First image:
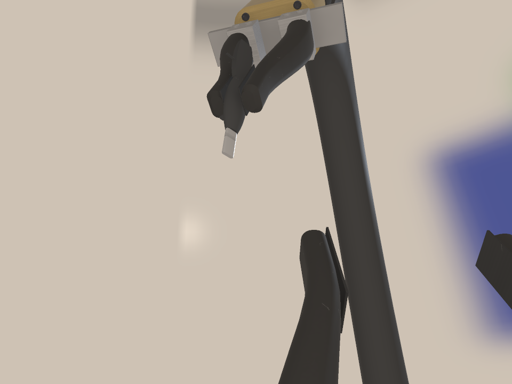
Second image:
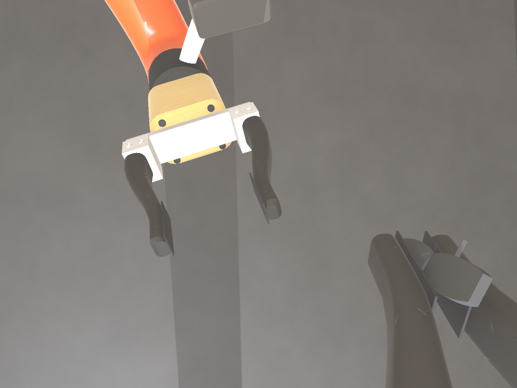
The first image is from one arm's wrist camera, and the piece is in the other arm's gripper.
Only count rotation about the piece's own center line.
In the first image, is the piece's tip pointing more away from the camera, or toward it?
Toward

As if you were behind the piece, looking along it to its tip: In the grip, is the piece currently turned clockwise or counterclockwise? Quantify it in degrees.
26.5° clockwise
